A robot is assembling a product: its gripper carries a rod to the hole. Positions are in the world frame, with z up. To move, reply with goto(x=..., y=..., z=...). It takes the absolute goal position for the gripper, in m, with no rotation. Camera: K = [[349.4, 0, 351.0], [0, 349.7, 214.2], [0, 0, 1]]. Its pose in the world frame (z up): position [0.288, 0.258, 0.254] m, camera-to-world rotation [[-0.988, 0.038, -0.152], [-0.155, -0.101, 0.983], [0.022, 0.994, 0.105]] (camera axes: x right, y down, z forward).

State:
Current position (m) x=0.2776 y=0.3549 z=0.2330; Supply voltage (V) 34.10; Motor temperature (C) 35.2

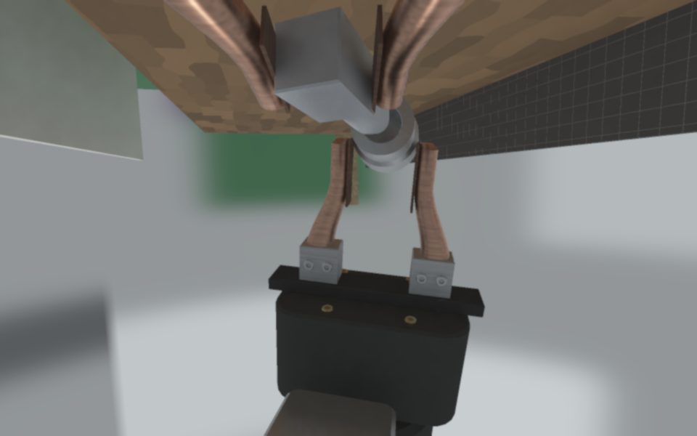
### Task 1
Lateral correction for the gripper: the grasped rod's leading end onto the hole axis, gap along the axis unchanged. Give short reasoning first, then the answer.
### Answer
Now at x=0.2776 y=0.3549 z=0.2330
Move by x=-0.0015 y=-0.0006 z=0.0001
x: 0.2776 - 0.0015 = 0.2761
y: 0.3549 - 0.0006 = 0.3543
z: 0.2330 + 0.0001 = 0.2331
Answer: goto(x=0.2761, y=0.3543, z=0.2331)
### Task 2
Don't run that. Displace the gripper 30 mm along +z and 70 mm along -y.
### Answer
goto(x=0.2776, y=0.2849, z=0.2630)
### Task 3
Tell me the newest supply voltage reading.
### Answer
34.10 V
